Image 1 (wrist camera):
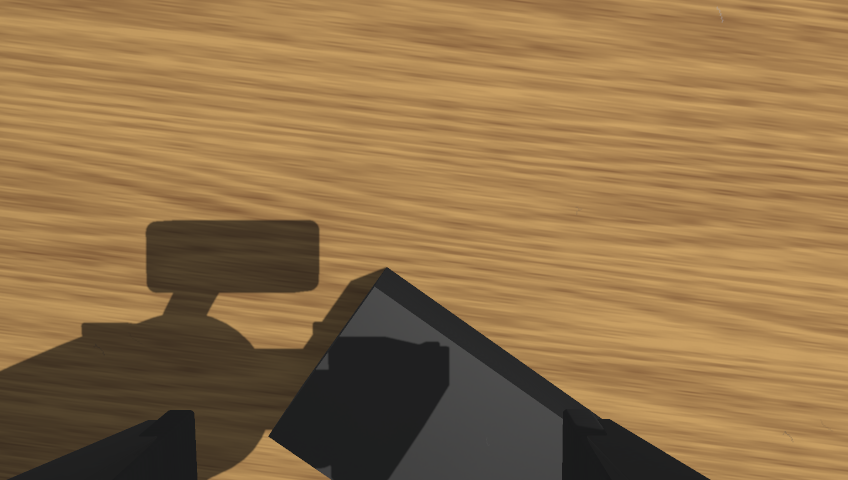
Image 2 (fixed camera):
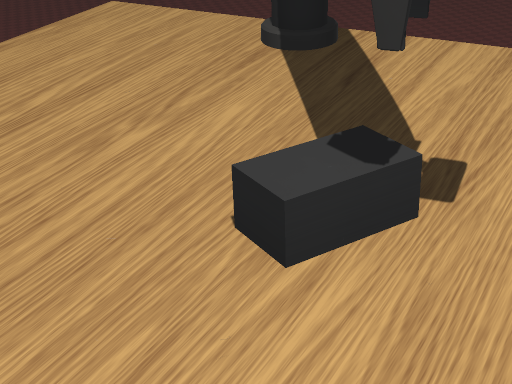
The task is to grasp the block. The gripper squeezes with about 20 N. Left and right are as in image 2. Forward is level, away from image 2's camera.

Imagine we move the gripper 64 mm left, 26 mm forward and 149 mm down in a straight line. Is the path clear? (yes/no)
no
